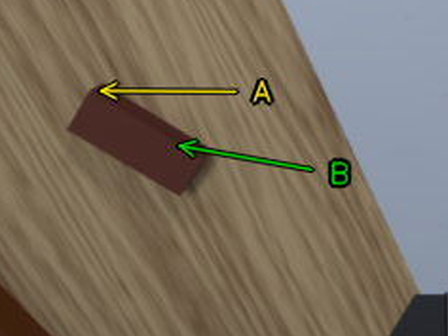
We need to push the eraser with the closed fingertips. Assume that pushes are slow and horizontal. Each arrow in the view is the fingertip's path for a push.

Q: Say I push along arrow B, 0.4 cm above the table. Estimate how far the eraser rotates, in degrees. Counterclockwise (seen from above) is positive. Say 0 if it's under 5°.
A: 0
